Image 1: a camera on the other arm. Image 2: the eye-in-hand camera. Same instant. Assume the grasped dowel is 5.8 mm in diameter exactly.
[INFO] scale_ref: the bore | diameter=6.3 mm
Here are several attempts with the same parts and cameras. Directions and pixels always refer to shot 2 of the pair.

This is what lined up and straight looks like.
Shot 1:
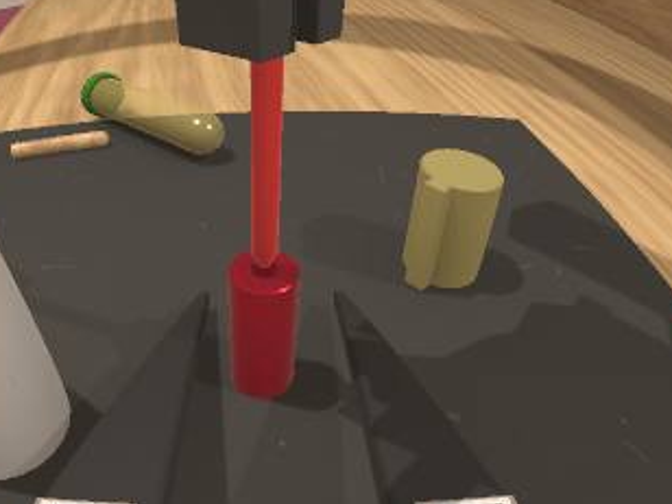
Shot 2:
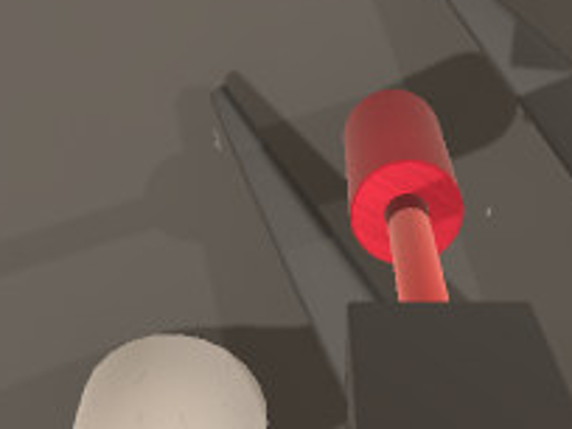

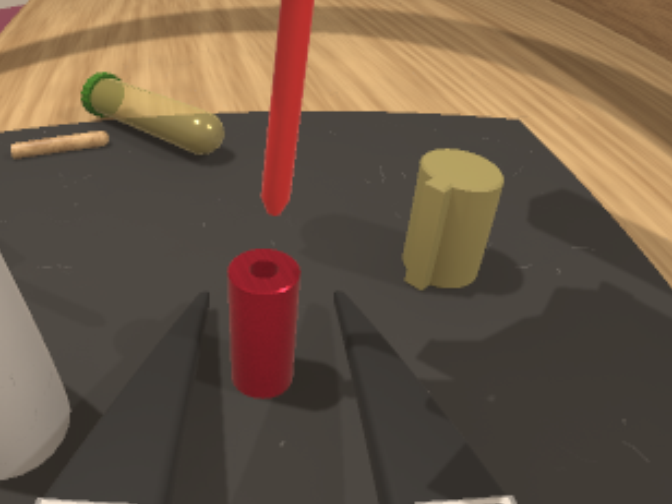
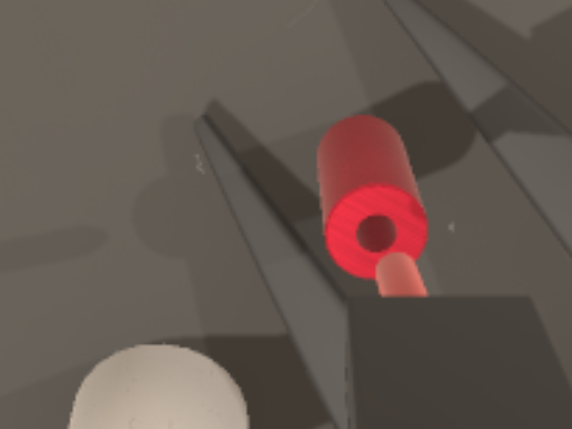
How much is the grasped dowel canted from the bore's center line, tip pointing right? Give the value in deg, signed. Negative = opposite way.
-1.8
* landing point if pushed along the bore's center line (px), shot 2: [384, 225]
